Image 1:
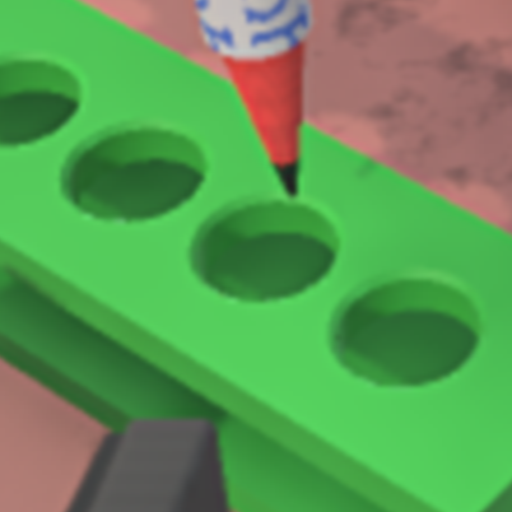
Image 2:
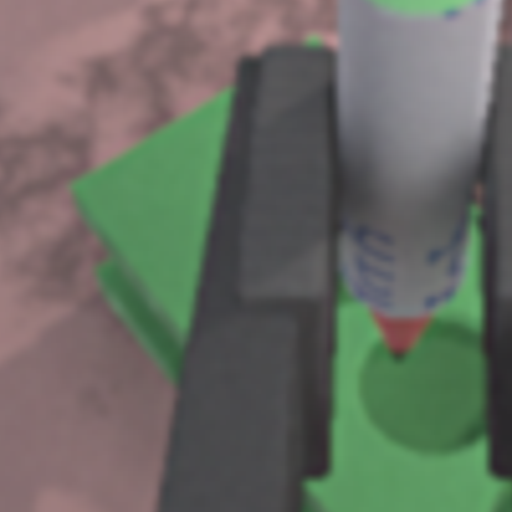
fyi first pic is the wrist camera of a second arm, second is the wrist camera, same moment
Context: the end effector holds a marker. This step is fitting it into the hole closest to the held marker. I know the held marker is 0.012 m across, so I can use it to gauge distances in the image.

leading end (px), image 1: [292, 194]
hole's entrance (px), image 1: [267, 245]
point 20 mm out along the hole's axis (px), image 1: [246, 123]
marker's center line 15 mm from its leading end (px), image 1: [272, 96]
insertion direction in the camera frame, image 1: [-0.04, 0.75, 0.66]
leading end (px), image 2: [398, 357]
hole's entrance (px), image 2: [434, 381]
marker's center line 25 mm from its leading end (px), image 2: [403, 261]
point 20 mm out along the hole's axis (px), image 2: [436, 299]
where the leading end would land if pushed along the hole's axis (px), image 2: [398, 384]
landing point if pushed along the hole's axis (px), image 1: [299, 236]

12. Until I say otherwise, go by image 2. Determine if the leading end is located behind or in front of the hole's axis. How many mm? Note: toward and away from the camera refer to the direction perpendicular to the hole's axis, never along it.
0 mm

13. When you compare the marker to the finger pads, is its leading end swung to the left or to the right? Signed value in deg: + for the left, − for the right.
1

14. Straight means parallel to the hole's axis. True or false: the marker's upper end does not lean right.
false

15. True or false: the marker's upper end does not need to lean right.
true

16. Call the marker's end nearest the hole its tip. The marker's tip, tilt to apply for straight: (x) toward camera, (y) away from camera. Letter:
x
